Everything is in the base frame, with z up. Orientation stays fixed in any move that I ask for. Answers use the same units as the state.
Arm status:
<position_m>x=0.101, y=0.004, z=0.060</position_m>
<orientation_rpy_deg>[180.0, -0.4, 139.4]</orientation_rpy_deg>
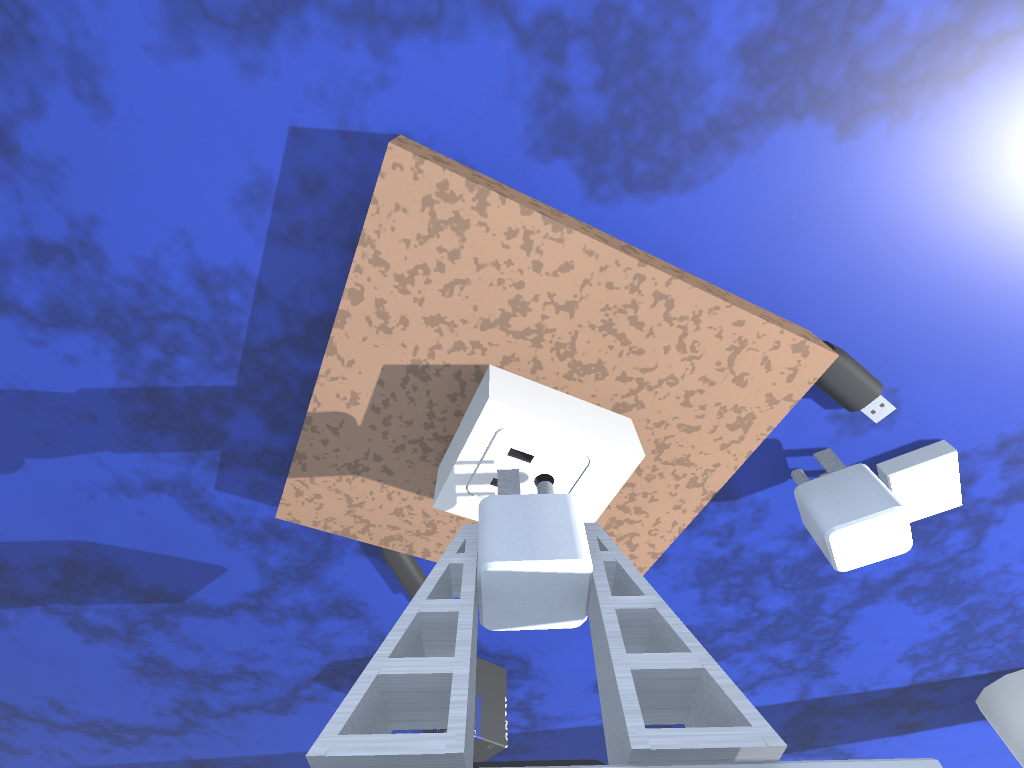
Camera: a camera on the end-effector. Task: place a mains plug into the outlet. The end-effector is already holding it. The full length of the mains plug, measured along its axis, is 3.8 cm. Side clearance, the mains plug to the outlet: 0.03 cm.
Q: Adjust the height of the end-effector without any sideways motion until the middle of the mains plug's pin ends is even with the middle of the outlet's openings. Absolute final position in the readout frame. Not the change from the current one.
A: x=0.101, y=0.004, z=0.056
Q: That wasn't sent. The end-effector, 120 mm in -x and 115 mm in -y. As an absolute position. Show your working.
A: Now at x=0.101, y=0.004, z=0.060
Move by x=-0.120, y=-0.115, z=0.000
x: 0.101 - 0.120 = -0.019
y: 0.004 - 0.115 = -0.111
z: 0.060 + 0.000 = 0.060
Final answer: x=-0.019, y=-0.111, z=0.060
